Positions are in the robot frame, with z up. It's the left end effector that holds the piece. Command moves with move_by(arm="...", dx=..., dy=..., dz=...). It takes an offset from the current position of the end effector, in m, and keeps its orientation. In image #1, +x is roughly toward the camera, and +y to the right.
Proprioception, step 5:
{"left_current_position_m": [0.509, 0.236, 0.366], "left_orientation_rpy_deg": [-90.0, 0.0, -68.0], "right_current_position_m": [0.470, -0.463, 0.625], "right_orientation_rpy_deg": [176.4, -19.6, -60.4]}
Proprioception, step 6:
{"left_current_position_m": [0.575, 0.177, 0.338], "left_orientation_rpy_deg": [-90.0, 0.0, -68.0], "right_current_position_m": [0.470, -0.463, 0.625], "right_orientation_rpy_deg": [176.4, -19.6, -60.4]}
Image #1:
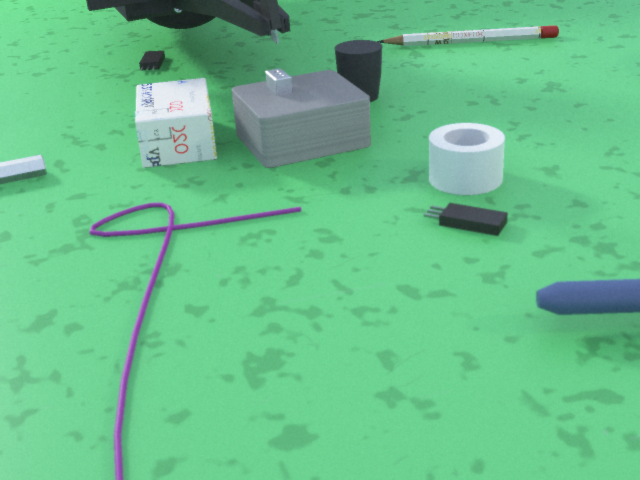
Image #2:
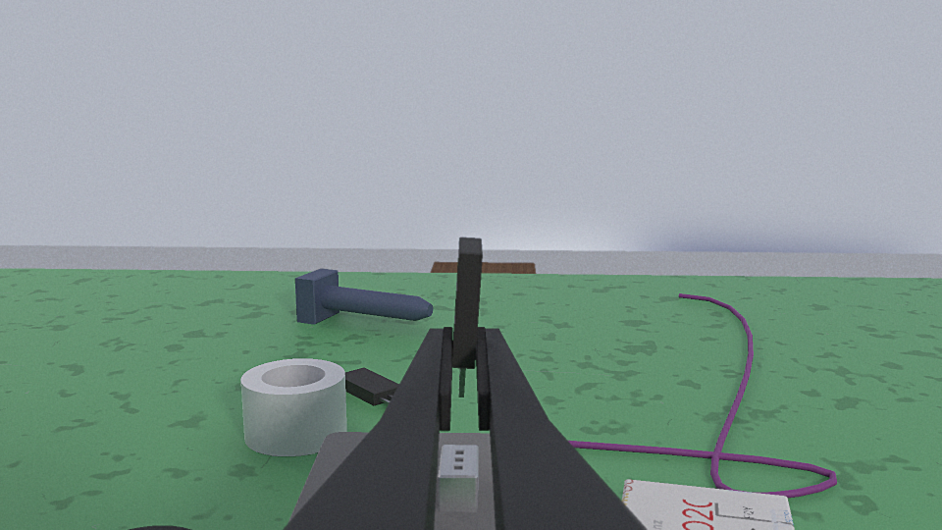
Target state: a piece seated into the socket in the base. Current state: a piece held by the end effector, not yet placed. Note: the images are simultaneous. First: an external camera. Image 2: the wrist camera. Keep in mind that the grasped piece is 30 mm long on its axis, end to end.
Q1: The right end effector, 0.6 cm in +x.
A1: move_by(arm="right", dx=0.006, dy=0.000, dz=0.000)
